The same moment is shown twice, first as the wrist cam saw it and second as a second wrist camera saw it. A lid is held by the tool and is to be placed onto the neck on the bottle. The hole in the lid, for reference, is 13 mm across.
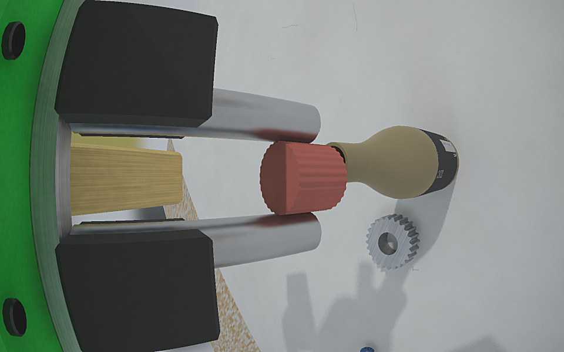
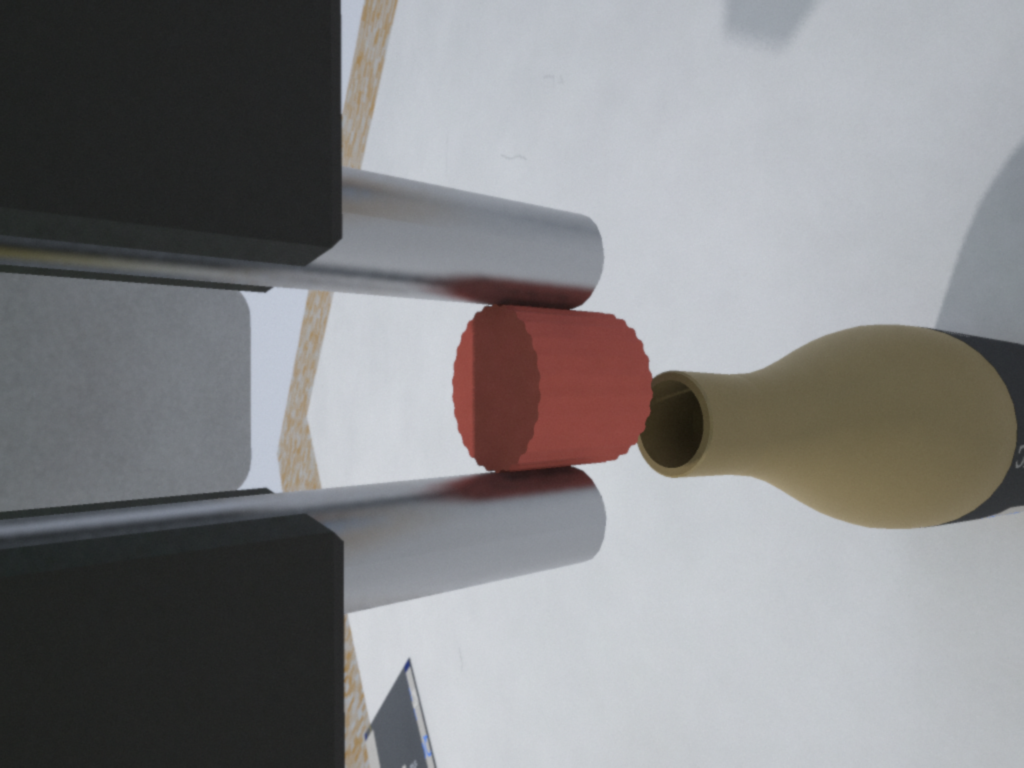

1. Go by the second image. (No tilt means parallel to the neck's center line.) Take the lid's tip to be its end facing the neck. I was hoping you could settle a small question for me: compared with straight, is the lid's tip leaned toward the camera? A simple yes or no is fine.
No
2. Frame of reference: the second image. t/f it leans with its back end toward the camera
true
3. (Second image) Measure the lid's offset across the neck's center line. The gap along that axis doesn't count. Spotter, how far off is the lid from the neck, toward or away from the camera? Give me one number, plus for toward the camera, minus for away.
-4 mm
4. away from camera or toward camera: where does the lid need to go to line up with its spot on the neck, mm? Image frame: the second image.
toward camera, 4 mm
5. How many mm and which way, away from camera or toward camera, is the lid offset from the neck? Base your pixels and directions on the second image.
4 mm away from the camera.
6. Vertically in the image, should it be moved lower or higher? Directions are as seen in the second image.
Lower
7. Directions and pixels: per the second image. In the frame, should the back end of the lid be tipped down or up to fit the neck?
up
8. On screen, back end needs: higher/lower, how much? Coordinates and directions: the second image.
Higher, 2.4°
